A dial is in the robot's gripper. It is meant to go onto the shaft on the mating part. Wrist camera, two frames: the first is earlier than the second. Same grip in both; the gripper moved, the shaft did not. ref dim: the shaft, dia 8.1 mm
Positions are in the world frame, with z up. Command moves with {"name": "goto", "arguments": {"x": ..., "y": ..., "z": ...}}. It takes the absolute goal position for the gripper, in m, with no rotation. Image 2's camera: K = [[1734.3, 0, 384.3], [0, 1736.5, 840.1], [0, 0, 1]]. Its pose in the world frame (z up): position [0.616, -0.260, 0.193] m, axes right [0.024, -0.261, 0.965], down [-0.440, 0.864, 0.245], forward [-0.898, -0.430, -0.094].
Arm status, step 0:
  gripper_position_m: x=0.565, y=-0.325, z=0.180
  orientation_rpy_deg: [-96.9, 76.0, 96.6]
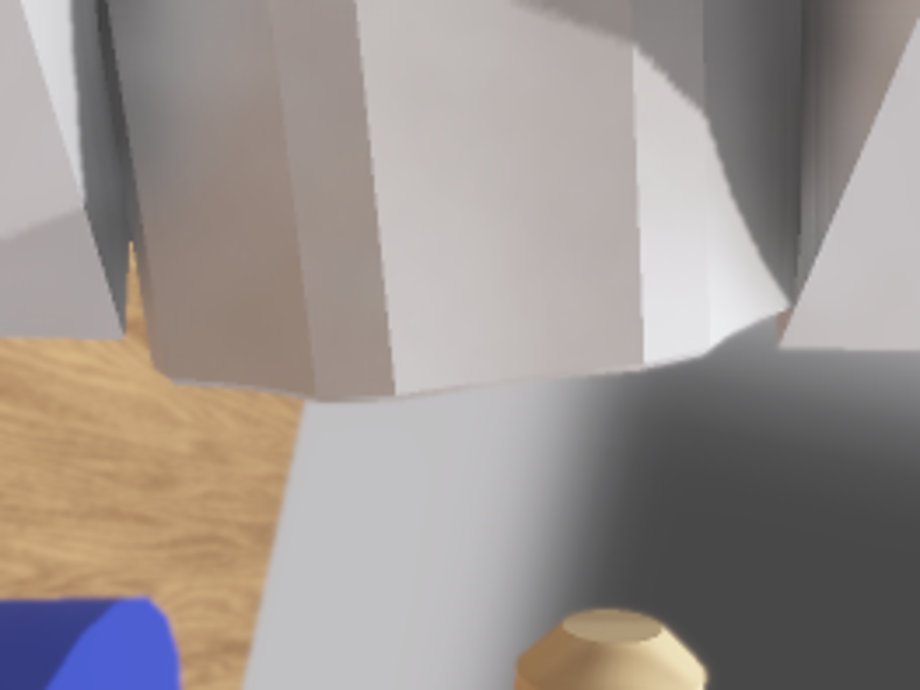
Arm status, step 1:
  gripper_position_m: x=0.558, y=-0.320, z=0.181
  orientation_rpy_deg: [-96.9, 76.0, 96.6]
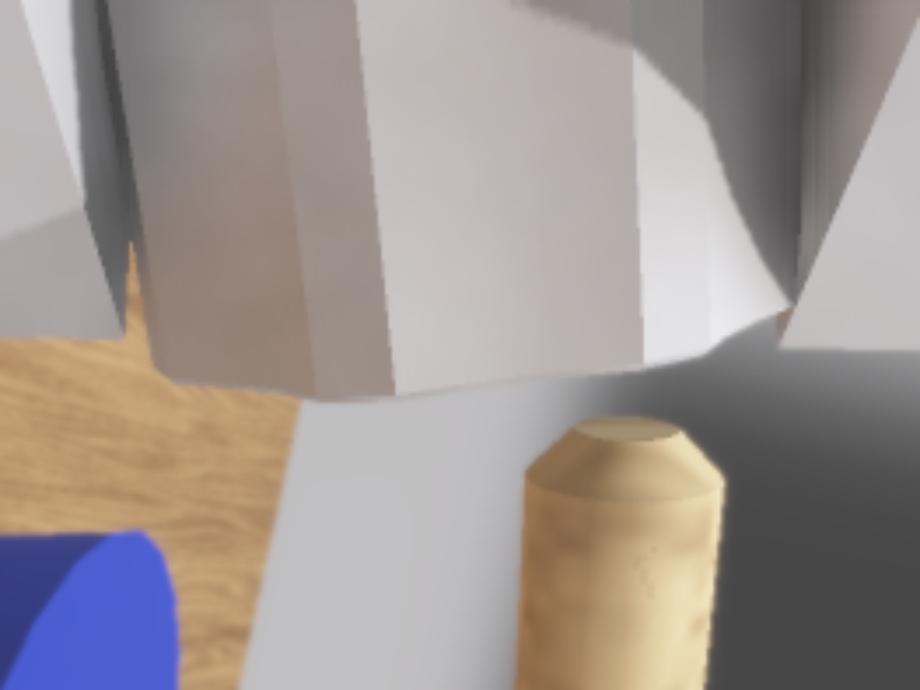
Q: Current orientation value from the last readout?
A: [-96.9, 76.0, 96.6]

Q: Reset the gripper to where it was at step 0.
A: {"name": "goto", "arguments": {"x": 0.565, "y": -0.325, "z": 0.180}}
